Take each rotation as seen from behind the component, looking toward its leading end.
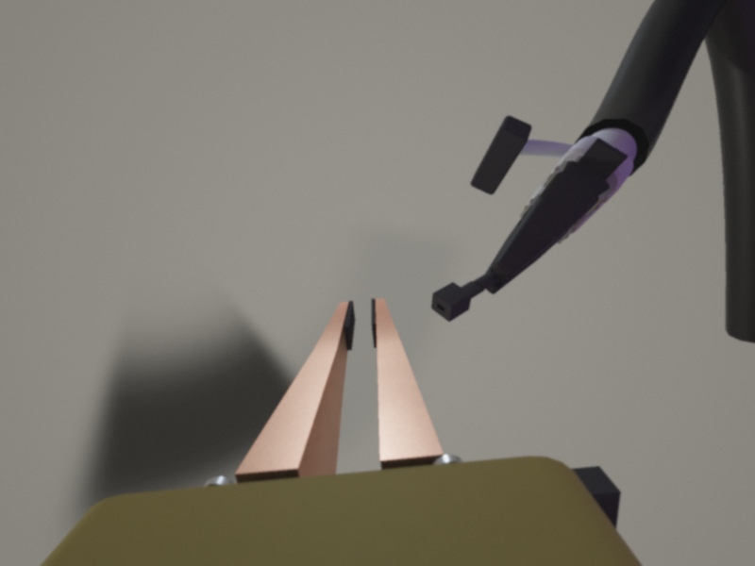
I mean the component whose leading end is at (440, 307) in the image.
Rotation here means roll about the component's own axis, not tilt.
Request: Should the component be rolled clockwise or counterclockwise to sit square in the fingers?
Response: Counterclockwise
